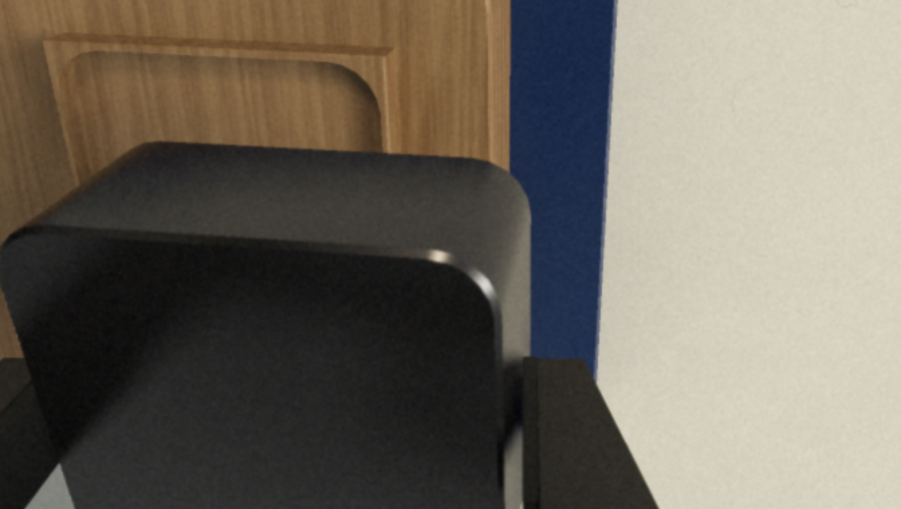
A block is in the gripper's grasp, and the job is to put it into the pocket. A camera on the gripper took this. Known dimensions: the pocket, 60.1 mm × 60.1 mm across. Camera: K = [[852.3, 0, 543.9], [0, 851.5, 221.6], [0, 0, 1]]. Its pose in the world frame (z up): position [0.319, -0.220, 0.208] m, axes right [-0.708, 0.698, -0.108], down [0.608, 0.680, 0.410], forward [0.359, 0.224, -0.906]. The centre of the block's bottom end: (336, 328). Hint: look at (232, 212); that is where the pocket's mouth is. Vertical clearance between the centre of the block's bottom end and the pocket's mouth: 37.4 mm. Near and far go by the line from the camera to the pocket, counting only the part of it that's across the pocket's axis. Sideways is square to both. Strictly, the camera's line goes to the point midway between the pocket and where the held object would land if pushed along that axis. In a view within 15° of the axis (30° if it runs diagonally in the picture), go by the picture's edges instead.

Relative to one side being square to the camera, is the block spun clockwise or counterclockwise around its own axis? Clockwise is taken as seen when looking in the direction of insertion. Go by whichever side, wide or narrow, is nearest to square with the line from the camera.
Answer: counterclockwise
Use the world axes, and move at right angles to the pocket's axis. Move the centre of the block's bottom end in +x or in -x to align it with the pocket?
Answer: +x
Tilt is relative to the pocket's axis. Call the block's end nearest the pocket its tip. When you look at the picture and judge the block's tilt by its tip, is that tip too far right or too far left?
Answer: The tip is too far left.
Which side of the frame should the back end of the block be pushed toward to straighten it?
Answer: Left
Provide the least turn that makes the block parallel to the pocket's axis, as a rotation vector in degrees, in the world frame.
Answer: [2, -2, 0]
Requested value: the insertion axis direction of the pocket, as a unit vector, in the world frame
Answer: [0.00, 0.00, -1.00]
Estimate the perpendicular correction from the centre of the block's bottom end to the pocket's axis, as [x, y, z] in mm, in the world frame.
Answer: [23.0, -23.7, 0.0]
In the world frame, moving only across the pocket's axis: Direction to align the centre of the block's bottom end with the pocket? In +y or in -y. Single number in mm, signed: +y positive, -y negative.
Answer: -24
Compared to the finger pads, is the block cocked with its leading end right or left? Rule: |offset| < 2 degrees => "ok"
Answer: right
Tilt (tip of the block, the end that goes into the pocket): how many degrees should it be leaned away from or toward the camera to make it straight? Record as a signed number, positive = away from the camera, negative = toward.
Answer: 2°
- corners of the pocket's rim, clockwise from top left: (49, 48), (377, 64), (395, 357), (112, 335)
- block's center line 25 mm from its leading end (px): (269, 444)
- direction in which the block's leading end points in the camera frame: [0.11, -0.46, 0.88]
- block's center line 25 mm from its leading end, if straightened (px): (268, 436)
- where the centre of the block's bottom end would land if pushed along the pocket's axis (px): (402, 223)
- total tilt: 3 degrees
